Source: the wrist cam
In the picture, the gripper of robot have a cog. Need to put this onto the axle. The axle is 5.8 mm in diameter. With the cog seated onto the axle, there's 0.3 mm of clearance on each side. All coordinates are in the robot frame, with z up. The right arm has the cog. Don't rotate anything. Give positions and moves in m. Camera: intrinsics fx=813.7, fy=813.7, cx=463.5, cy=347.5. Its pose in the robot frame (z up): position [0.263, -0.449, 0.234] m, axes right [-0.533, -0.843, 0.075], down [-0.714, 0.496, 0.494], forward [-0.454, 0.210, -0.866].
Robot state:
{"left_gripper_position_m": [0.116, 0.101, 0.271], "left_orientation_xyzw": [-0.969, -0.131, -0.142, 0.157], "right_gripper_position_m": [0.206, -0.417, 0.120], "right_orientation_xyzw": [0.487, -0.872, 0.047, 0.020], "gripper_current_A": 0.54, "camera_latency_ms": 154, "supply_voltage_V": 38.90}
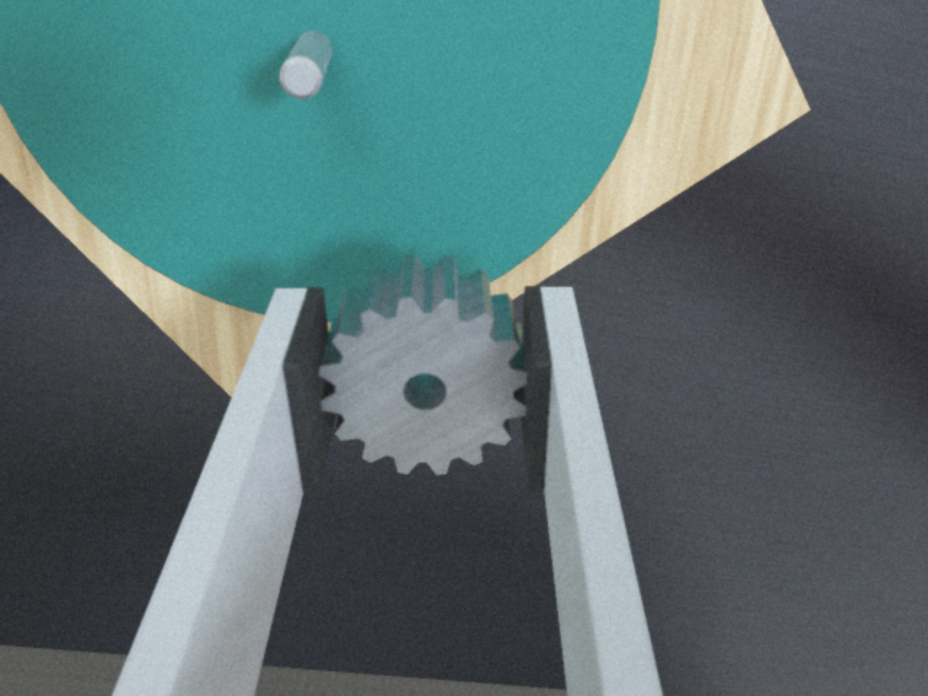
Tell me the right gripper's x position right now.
0.206

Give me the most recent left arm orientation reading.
[-0.969, -0.131, -0.142, 0.157]

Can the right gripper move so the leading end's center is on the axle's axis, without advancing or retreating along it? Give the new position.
[0.250, -0.425, 0.120]

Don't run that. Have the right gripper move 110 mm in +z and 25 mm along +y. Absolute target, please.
[0.206, -0.392, 0.230]
